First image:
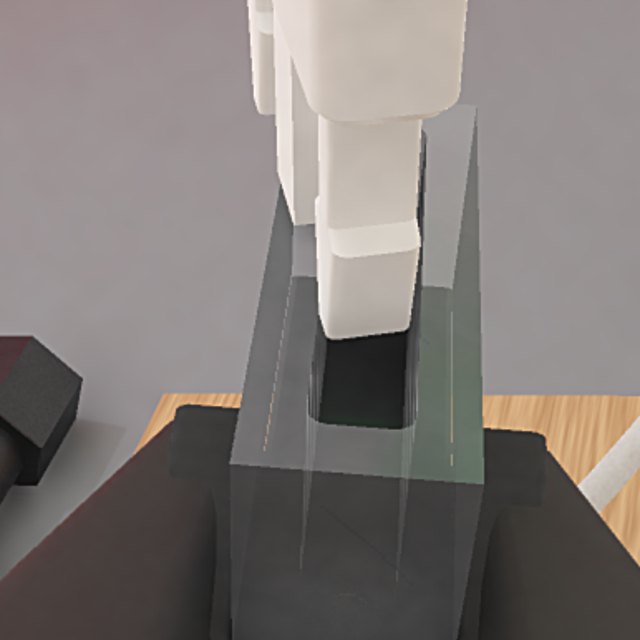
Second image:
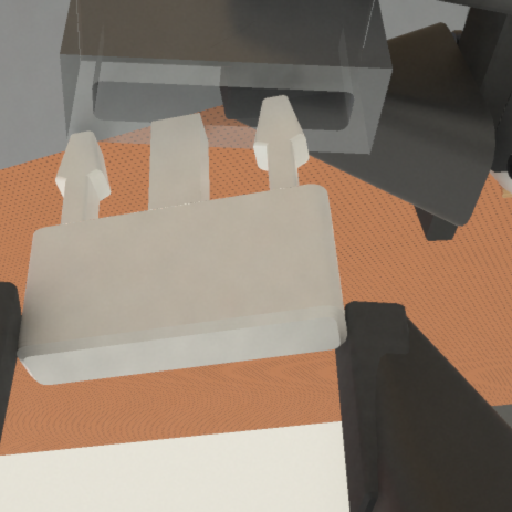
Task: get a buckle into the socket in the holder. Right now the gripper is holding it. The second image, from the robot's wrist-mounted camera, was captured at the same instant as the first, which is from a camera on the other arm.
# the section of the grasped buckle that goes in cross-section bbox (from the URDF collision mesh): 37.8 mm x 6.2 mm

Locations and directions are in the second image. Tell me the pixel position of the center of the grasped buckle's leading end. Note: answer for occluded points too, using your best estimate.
(180, 129)
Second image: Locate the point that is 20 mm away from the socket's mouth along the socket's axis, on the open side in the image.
(221, 200)
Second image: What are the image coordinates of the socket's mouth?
(221, 106)
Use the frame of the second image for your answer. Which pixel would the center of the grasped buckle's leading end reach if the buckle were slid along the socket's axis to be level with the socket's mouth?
(180, 127)
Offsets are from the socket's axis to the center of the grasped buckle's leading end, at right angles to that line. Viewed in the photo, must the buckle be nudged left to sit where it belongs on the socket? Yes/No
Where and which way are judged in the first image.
No
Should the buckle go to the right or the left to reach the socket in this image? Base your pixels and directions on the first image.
The right
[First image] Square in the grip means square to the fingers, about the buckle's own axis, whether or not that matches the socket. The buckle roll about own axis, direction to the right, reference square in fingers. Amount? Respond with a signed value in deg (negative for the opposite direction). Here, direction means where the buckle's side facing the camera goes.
15
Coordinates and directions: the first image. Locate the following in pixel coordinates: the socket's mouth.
(374, 253)
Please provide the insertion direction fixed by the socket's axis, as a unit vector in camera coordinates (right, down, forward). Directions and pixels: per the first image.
[-0.05, 0.73, 0.68]
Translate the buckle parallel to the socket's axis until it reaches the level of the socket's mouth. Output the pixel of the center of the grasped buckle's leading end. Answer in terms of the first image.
(323, 204)
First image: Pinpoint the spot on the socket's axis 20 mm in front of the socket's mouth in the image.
(393, 9)
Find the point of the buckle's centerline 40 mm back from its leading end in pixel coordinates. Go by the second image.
(179, 346)
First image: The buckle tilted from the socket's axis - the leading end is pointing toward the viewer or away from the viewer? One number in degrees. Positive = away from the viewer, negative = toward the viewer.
2
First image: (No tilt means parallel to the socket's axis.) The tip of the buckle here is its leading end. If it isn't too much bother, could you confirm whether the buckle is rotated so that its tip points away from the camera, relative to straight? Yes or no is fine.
Yes
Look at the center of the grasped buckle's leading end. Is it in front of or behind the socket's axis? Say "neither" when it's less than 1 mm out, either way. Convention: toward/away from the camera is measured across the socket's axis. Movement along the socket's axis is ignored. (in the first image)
behind
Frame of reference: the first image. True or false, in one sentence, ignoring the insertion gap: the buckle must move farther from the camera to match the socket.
False, it must not move farther from the camera.
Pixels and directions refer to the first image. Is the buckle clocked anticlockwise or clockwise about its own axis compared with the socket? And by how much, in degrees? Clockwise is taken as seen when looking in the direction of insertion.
anticlockwise, 15°
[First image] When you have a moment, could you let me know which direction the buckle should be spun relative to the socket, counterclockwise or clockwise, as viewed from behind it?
Clockwise
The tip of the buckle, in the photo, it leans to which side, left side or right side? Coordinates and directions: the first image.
right
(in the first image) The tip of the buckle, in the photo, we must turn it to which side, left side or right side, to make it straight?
left
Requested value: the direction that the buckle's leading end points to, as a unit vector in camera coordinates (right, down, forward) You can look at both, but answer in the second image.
[0.01, -0.79, 0.61]
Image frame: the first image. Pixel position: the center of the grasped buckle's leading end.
(323, 198)
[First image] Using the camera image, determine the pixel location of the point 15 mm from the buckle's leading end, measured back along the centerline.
(323, 26)
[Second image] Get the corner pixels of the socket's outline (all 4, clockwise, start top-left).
(91, 80), (356, 92), (347, 131), (93, 119)
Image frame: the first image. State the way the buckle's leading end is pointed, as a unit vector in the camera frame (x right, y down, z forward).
[-0.01, 0.71, 0.70]
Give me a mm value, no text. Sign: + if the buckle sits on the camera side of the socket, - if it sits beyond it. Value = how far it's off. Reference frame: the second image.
-4.2
